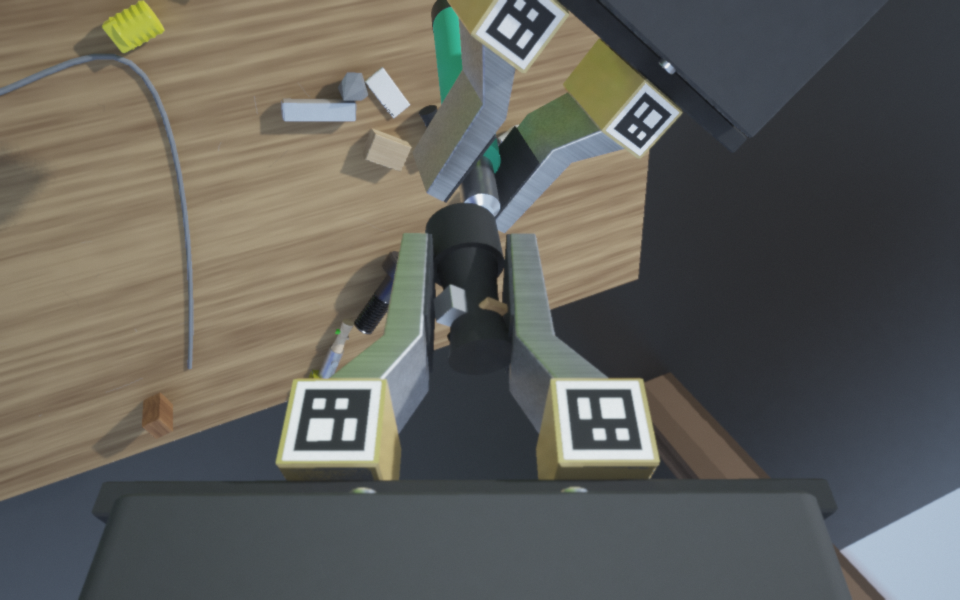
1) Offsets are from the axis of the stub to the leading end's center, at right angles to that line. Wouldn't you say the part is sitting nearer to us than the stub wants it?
Yes
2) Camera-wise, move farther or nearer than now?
Farther
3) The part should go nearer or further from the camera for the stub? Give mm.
Further, 7 mm.
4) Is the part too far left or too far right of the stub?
left
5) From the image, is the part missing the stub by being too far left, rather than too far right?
Yes
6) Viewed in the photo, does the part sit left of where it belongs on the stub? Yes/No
Yes
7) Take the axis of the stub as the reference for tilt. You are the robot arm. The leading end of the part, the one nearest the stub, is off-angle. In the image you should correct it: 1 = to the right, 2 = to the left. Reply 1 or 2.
1
